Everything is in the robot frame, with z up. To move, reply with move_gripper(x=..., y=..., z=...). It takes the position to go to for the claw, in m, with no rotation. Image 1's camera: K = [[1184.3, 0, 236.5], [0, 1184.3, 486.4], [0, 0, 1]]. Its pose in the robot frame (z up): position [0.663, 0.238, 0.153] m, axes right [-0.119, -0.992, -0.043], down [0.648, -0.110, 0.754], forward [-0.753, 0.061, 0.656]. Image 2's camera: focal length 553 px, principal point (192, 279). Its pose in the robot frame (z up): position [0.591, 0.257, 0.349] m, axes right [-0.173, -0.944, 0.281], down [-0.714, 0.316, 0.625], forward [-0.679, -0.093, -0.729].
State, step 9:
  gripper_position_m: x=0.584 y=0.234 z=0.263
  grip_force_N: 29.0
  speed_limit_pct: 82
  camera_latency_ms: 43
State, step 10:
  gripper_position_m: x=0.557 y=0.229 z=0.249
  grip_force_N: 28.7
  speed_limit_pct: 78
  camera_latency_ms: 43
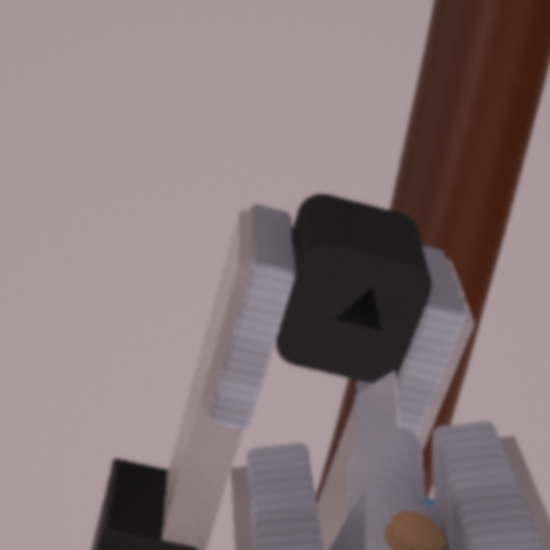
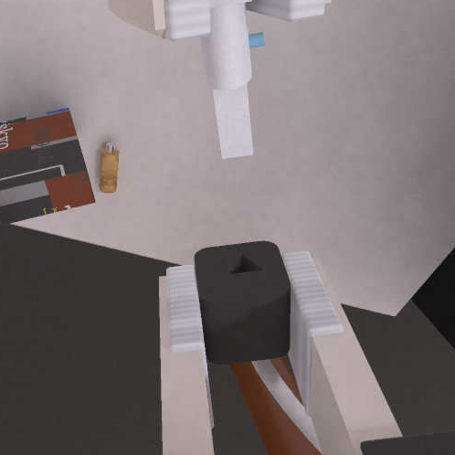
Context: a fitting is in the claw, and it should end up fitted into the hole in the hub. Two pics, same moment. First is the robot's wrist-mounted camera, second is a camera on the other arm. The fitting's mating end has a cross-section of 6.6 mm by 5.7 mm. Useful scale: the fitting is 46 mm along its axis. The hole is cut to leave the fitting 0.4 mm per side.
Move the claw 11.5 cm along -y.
move_gripper(x=0.557, y=0.114, z=0.249)
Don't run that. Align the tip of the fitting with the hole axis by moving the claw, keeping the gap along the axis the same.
move_gripper(x=0.557, y=0.229, z=0.252)
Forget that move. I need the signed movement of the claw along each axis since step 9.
x=-0.027 y=-0.005 z=-0.014
